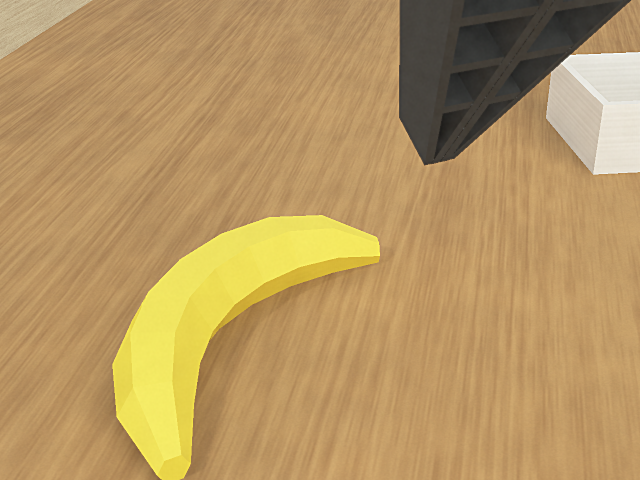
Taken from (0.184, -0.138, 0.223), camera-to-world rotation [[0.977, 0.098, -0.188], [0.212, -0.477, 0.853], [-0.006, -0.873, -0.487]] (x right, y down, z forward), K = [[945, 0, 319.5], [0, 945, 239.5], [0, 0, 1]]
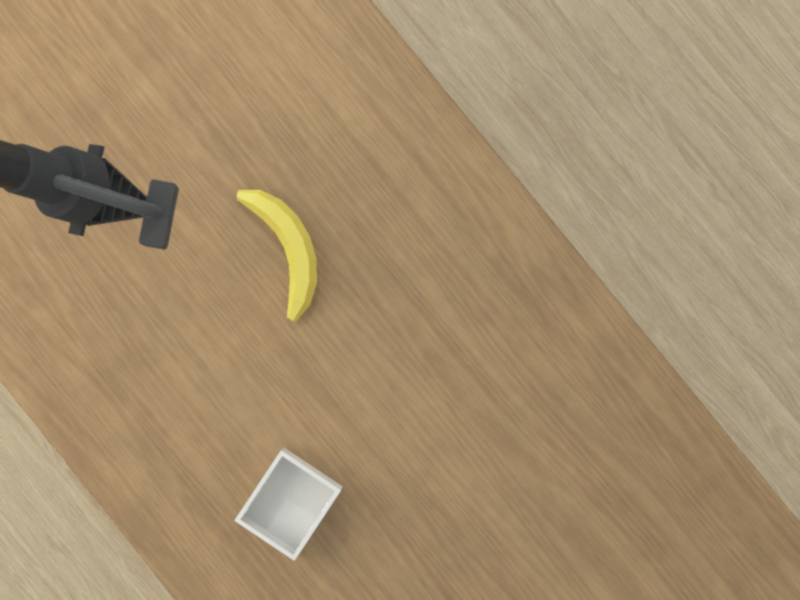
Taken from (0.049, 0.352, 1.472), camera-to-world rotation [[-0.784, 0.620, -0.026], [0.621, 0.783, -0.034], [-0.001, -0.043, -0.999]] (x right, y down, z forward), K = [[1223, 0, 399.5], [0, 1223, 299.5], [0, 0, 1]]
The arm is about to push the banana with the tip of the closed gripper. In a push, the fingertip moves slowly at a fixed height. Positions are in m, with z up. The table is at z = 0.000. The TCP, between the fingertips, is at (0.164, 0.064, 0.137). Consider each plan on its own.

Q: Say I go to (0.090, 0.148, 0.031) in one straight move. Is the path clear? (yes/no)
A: yes

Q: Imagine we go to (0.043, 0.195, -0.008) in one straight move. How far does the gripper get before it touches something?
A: About 0.172 m

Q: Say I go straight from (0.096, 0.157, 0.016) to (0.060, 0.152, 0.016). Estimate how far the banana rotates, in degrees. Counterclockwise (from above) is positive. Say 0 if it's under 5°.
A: -14

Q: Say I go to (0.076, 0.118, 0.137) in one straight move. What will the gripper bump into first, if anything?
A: Nothing

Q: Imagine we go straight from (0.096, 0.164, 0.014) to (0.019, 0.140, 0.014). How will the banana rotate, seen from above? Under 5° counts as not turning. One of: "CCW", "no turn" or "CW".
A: CW
